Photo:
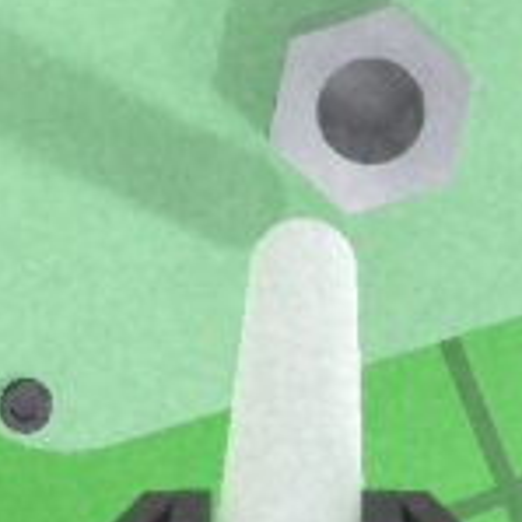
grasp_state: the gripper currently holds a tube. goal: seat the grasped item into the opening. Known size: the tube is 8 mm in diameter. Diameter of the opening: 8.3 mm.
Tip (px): [303, 269]
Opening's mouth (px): [370, 111]
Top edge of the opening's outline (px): [370, 57]
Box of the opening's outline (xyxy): [316, 57, 425, 164]
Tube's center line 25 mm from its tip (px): [298, 370]
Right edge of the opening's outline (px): [425, 111]
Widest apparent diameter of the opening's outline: 109 px
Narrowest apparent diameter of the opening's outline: 107 px
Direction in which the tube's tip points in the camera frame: [0.02, -0.15, 0.99]

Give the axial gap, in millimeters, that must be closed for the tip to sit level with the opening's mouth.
Can't tell exactly when looking along the axis: roughly 0 to 12 mm. A look from the side would help.
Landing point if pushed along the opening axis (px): [303, 264]
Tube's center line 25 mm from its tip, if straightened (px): [303, 355]

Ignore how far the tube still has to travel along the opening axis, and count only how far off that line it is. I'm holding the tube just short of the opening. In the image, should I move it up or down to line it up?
up

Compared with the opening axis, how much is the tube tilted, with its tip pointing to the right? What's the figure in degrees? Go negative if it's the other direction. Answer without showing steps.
1

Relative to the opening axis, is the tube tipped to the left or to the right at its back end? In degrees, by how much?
1 degree left

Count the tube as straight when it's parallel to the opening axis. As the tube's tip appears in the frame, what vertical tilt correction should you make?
Tip tilted down

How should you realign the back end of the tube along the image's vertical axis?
Tilt it up
